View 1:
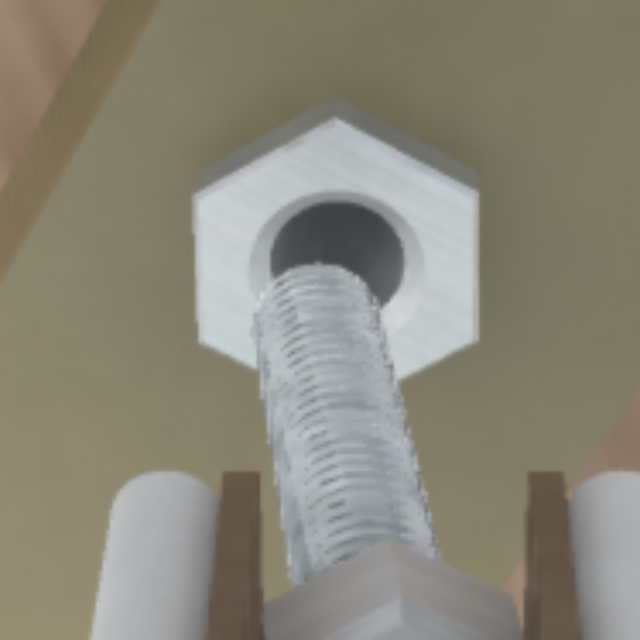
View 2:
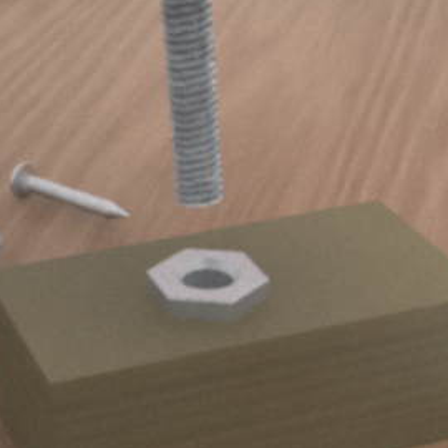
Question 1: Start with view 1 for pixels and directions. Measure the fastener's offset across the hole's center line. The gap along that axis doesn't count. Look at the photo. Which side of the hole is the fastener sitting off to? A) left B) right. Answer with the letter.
A

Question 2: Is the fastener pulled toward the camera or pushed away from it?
pulled

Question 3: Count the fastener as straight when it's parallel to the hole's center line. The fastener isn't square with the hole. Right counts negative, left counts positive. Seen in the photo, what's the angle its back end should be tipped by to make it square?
6.6°

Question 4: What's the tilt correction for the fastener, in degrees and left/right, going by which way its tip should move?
6.6° right
